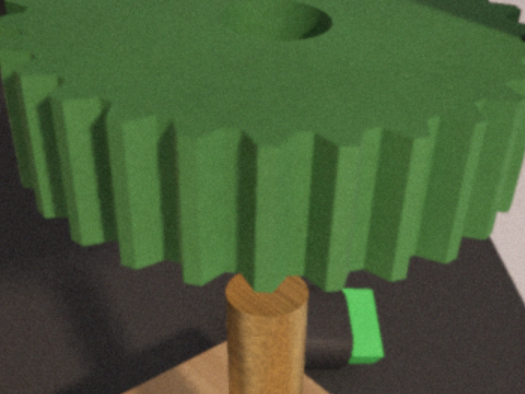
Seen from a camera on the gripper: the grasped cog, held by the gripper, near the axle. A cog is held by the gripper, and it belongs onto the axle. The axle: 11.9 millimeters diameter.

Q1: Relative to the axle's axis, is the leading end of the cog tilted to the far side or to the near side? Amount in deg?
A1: 0 deg
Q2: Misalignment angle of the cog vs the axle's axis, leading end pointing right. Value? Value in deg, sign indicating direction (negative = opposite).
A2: -1
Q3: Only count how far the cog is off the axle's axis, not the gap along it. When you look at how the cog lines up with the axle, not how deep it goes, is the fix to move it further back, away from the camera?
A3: Yes
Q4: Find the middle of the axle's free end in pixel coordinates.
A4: x=267, y=291
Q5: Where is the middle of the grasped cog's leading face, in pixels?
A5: x=271, y=147
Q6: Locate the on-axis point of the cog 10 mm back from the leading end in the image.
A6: x=274, y=63
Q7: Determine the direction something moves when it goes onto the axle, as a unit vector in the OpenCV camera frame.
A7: [-0.04, 0.72, 0.69]
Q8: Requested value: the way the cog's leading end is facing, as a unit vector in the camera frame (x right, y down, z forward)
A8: [-0.05, 0.72, 0.69]
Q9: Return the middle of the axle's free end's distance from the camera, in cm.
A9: 12.0 cm
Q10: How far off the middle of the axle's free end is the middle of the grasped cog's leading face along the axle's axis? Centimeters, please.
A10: 2.46 cm
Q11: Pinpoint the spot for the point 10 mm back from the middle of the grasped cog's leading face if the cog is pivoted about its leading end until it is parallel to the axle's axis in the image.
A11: x=272, y=63
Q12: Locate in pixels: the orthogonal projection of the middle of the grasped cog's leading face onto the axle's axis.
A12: x=269, y=129
